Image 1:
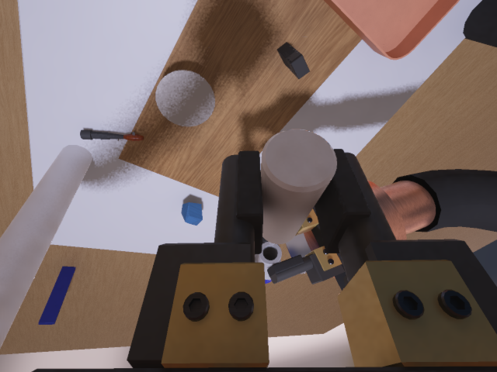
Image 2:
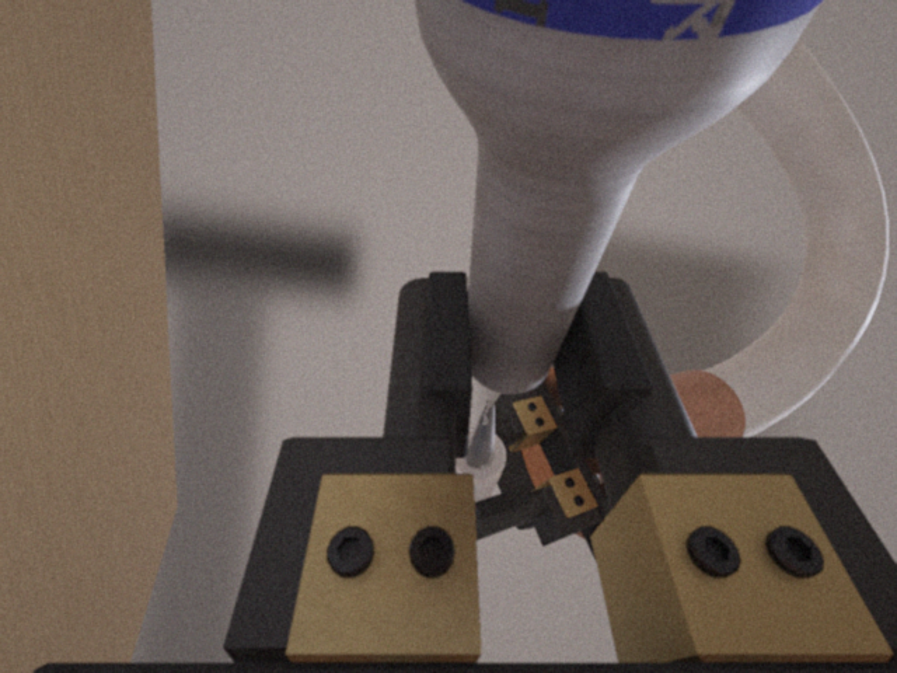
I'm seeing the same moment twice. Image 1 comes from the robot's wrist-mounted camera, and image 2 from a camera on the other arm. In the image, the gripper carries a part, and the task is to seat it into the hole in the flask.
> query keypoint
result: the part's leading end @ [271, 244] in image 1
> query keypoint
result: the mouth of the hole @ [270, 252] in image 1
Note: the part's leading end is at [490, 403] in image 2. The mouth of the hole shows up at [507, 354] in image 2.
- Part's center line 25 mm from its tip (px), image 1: [274, 235]
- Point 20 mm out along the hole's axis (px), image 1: [272, 247]
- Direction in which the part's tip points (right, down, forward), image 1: [0.03, 0.45, 0.89]
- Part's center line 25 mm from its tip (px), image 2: [483, 434]
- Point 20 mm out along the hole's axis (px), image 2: [497, 394]
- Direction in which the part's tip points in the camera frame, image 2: [0.00, -0.54, -0.84]
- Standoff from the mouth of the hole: 27.1 mm
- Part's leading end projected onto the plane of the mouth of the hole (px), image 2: [502, 351]
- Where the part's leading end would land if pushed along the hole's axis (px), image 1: [269, 251]
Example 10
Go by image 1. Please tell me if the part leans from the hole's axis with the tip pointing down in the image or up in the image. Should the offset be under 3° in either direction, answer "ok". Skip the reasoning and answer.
ok
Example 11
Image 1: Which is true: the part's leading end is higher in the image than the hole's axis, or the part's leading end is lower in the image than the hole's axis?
Higher
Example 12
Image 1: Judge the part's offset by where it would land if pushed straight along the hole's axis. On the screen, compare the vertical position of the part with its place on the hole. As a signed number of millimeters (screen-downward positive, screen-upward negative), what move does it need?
+0.7 mm
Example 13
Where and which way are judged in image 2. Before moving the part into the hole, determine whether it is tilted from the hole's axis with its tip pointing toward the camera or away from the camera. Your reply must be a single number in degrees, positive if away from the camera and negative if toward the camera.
0.0
